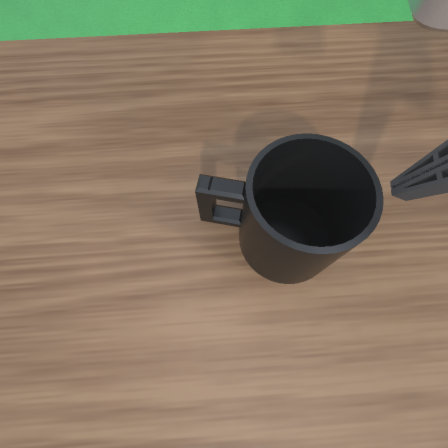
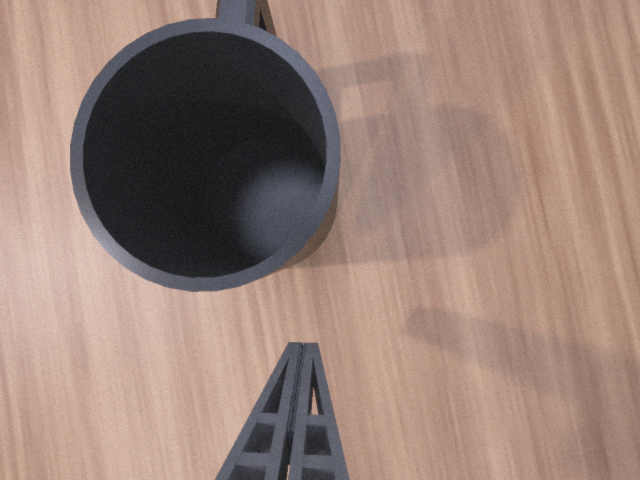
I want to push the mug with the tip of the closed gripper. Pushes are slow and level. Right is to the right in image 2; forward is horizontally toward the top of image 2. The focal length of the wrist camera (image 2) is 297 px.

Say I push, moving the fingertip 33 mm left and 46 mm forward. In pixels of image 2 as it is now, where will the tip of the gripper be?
[212, 224]

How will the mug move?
It slides, and turns clockwise by about 20° (seen from above).

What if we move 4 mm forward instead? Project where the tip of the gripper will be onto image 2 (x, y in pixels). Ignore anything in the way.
[303, 345]

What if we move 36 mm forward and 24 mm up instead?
[295, 256]
